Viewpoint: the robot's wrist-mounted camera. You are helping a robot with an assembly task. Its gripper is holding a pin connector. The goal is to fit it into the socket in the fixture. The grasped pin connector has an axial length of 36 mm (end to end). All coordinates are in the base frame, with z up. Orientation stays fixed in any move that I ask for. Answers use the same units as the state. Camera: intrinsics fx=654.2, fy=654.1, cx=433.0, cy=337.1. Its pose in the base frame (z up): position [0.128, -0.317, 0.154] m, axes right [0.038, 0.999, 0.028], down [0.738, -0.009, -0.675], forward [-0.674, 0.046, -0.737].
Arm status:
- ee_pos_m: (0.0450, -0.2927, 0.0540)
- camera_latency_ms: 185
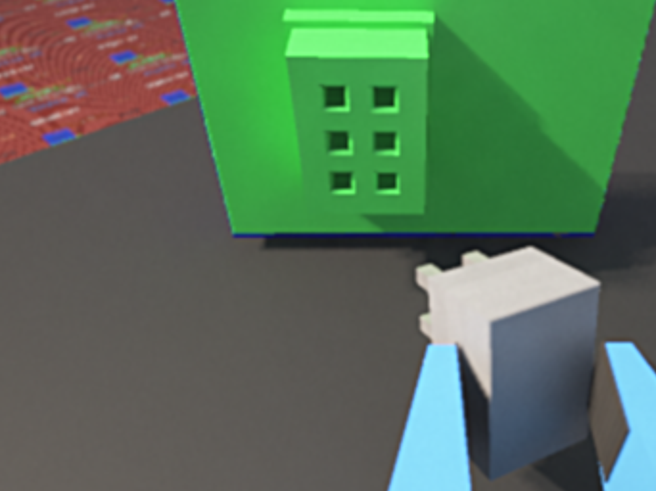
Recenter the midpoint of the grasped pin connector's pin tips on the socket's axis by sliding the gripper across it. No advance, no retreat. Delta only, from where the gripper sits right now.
(0.0000, -0.0211, 0.0195)
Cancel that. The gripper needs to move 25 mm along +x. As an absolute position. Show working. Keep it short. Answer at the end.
Now at (0.0450, -0.2927, 0.0540)
Move by (0.0250, 0.0000, 0.0000)
x: 0.0450 + 0.0250 = 0.0700
y: -0.2927 + 0.0000 = -0.2927
z: 0.0540 + 0.0000 = 0.0540
Answer: (0.0700, -0.2927, 0.0540)
